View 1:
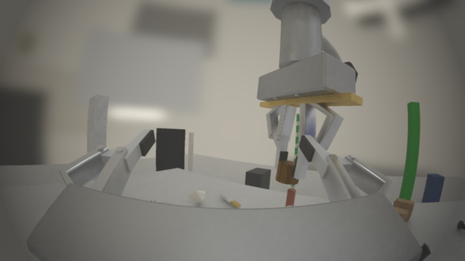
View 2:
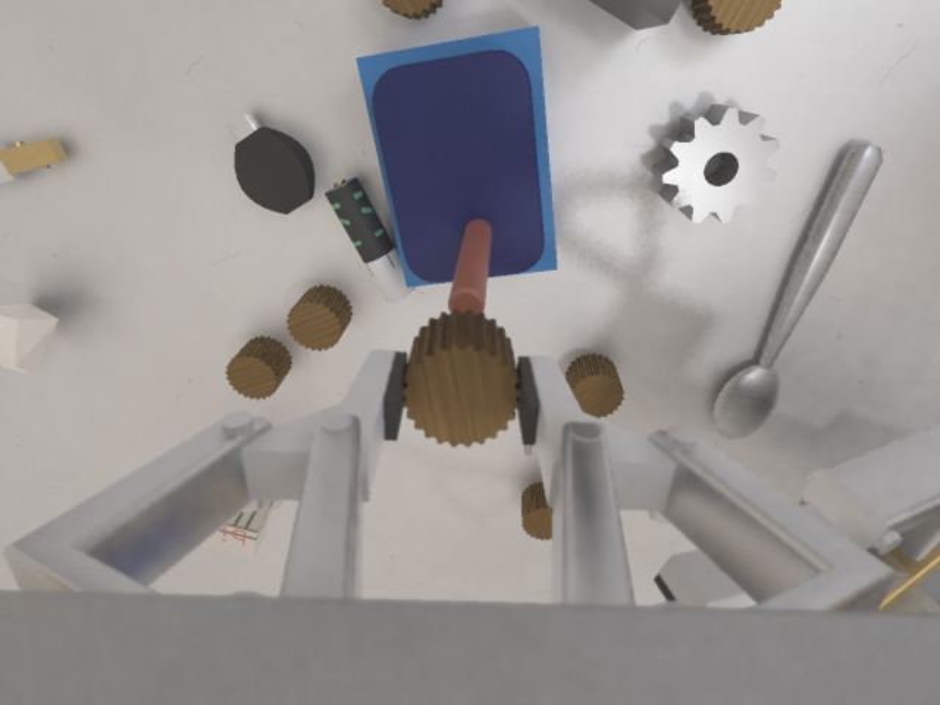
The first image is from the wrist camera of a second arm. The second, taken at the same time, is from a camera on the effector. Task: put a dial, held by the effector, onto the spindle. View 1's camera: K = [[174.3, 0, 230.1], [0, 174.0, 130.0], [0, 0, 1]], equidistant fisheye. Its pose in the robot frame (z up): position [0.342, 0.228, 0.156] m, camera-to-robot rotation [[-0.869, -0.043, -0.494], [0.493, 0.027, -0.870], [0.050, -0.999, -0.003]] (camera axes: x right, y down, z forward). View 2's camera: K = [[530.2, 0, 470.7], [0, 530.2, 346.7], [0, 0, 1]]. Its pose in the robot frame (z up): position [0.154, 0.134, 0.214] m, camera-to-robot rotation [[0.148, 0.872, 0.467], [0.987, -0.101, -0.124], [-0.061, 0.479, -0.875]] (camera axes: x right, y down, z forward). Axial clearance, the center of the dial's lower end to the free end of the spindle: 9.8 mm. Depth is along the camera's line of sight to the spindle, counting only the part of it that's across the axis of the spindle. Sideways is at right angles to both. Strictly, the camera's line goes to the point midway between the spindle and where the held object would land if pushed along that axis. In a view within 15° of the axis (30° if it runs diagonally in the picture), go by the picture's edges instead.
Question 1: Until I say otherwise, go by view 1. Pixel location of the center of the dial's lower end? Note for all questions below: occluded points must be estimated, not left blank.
(286, 180)
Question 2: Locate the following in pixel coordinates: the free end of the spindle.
(291, 189)
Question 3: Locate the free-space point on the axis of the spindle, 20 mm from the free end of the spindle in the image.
(294, 170)
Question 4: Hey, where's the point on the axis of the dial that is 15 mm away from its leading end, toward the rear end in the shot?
(289, 166)
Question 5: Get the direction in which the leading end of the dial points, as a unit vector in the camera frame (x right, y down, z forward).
[-0.12, 0.99, 0.05]
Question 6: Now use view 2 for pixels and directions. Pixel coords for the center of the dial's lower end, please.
(462, 356)
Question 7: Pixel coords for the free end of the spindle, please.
(466, 306)
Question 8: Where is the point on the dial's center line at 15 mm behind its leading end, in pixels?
(461, 389)
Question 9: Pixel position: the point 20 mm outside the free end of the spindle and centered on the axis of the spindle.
(459, 346)
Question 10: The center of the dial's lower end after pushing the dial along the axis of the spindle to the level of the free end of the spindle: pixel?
(465, 336)
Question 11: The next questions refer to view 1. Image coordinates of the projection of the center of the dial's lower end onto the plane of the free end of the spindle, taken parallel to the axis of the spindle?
(285, 190)
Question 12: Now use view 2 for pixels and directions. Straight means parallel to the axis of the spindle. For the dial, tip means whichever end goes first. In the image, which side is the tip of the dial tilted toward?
Left
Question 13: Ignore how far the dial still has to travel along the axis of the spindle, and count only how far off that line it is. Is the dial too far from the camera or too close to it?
Too far from the camera, by 8.0 mm.
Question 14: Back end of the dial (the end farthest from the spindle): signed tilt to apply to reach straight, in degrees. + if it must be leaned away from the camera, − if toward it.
4°
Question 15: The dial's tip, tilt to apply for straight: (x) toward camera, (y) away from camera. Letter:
x
